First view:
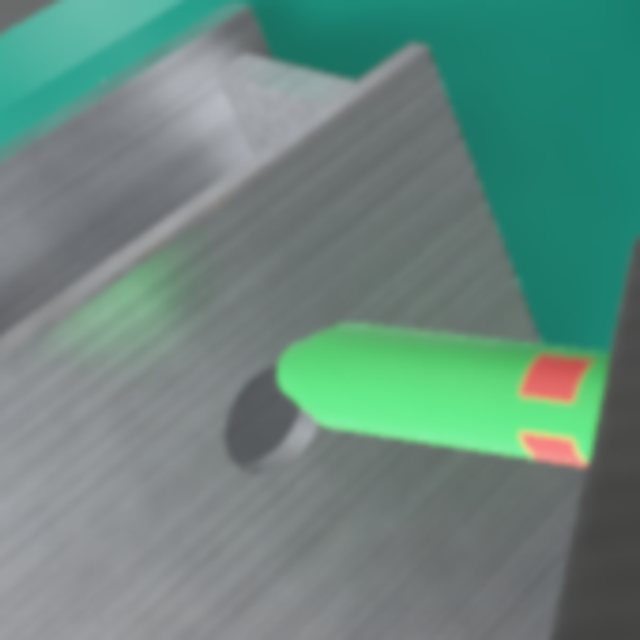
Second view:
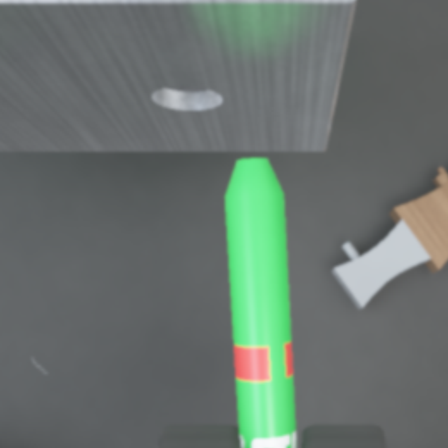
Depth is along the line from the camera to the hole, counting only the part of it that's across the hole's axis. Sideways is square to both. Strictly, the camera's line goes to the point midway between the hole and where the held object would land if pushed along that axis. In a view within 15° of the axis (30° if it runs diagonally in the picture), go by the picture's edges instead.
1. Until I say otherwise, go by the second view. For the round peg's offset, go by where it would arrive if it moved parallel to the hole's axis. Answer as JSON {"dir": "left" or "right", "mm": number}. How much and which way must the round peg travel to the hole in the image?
{"dir": "left", "mm": 7}
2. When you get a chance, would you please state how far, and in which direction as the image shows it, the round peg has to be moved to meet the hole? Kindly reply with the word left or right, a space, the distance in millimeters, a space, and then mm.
left 7 mm
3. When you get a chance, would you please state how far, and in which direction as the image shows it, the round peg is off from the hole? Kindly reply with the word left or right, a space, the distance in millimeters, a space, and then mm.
right 7 mm
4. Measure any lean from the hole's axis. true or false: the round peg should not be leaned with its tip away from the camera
false
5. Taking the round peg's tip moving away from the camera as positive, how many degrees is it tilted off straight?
-10.4°
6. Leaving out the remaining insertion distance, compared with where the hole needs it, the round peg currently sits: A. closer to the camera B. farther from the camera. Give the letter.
A
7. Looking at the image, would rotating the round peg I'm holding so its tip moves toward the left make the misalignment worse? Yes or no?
Yes
